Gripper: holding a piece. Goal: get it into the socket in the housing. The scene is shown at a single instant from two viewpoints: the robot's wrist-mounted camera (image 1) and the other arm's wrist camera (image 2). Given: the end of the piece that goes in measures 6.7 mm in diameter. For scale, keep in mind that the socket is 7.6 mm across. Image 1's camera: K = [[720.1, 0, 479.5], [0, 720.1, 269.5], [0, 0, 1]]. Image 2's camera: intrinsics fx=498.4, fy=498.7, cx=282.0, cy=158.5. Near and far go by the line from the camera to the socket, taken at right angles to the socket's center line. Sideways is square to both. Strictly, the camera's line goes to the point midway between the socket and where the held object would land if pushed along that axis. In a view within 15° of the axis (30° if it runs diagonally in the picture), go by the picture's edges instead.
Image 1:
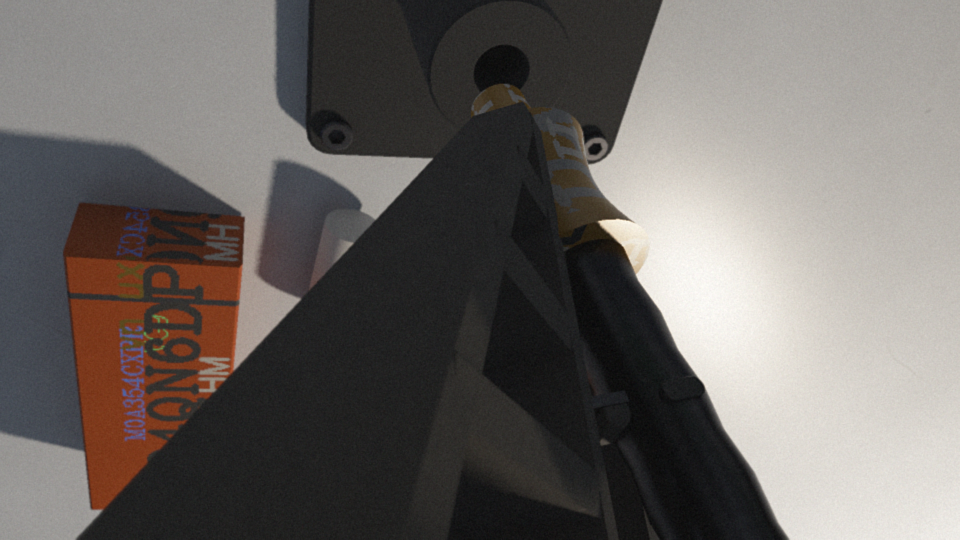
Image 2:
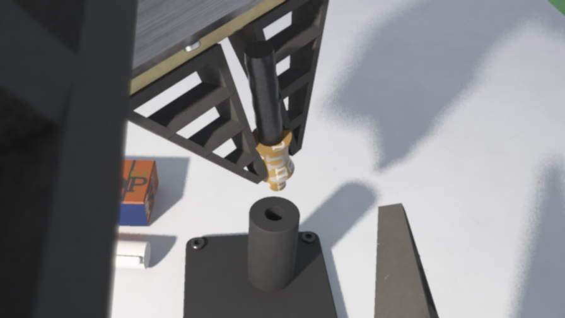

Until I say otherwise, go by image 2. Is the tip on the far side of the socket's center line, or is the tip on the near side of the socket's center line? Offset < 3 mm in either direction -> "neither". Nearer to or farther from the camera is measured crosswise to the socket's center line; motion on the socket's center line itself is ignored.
far side
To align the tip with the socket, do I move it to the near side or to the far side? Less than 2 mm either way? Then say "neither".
near side
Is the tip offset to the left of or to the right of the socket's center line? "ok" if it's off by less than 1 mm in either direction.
ok
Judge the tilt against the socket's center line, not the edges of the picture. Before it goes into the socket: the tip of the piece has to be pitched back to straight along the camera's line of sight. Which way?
Toward the lens
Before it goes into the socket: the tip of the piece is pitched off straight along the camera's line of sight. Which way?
Away from the lens
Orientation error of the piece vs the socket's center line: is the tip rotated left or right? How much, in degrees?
right, 7°
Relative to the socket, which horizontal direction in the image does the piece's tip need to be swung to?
Left
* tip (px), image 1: (496, 106)
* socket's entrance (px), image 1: (501, 72)
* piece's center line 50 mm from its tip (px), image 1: (702, 499)
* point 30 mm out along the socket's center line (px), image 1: (569, 203)
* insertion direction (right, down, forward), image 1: [-0.21, -0.65, 0.73]
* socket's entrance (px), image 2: (274, 213)
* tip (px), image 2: (277, 184)
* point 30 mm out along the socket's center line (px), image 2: (278, 153)
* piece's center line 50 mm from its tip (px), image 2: (263, 81)
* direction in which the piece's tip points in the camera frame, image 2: [0.08, 0.66, 0.75]
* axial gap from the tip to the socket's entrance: 11.6 mm
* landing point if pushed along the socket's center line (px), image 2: (275, 206)
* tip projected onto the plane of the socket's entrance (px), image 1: (476, 63)
